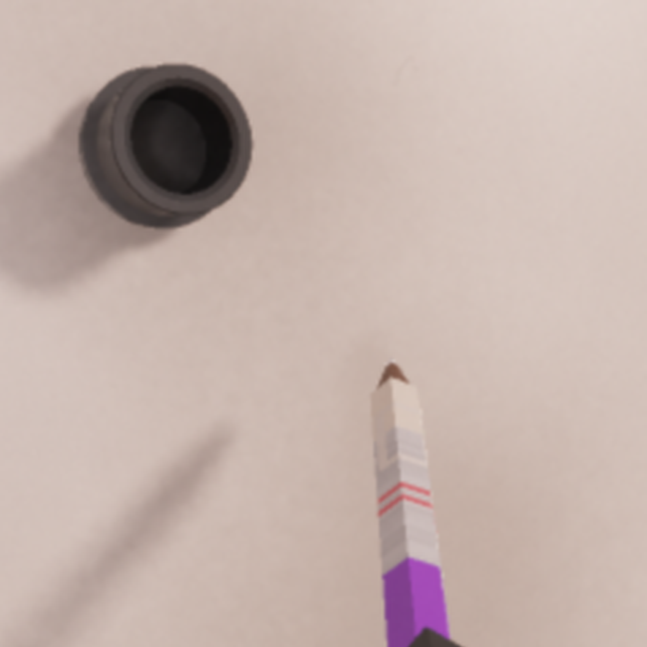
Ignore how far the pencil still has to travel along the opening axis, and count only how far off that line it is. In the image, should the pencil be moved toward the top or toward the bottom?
Top
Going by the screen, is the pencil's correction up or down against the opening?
The correction is up on the screen.
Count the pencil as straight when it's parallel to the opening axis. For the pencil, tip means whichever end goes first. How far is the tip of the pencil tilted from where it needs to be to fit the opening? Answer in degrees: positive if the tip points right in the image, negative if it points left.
+12°
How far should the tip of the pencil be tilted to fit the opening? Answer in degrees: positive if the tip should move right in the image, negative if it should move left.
-12°
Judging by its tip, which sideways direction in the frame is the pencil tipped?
Right
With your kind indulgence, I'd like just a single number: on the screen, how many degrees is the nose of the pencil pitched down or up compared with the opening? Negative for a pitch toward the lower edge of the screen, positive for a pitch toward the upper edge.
+17°
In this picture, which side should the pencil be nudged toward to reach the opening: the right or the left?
It should be nudged toward the left.
